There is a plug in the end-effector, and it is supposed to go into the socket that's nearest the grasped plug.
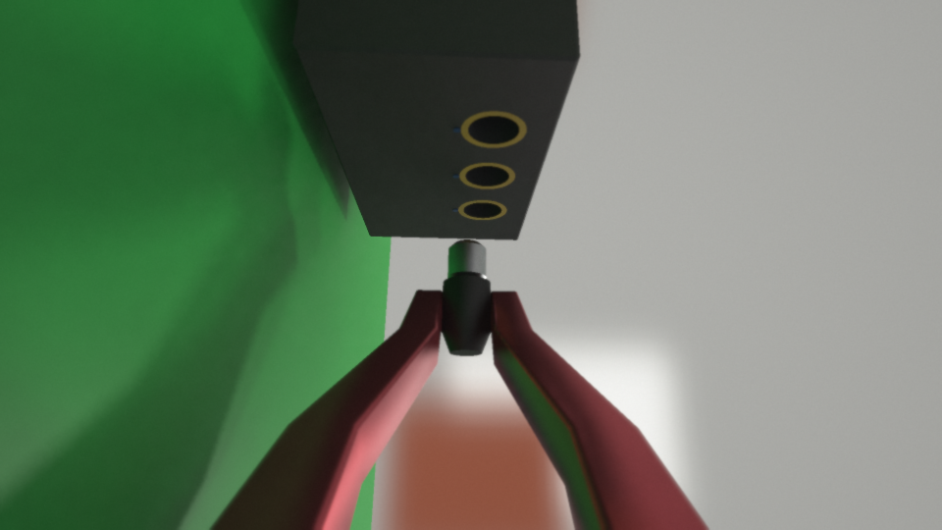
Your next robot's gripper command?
Tilt the plug's tail end 2 degrees away from the viewer, pivoting on its tip. Shift the plug 5.1 mm to the right and 1.3 mm away from the viewer. Then guide it straight in.
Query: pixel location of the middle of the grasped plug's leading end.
x=467, y=244
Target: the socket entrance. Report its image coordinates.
x=482, y=210
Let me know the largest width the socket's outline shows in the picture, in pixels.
38 px
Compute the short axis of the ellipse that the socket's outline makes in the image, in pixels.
16 px
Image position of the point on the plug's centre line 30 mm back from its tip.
x=466, y=330
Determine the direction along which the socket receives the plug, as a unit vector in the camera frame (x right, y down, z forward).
[0.01, -0.95, 0.31]
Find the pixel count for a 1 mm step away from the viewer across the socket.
1.2
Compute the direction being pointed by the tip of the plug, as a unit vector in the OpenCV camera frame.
[0.01, -0.94, 0.35]
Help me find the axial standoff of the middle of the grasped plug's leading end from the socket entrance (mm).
13.5 mm
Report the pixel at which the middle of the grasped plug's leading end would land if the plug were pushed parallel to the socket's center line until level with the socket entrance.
x=468, y=208
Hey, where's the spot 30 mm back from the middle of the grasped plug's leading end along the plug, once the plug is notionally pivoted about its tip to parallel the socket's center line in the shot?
x=466, y=331
